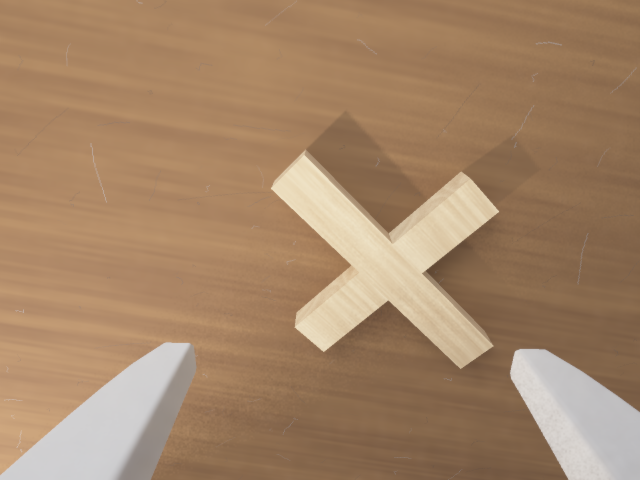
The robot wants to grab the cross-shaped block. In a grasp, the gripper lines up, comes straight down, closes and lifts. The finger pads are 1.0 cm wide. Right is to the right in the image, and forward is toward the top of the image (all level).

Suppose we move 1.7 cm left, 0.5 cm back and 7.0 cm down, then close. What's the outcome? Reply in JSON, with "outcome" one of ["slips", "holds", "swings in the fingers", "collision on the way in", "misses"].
{"outcome": "collision on the way in"}

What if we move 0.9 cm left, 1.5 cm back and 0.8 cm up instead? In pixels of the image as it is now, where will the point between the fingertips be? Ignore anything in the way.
(317, 424)

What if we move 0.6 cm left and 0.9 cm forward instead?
(330, 332)

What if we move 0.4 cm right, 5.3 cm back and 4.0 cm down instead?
(353, 403)

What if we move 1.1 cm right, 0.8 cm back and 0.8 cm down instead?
(388, 365)
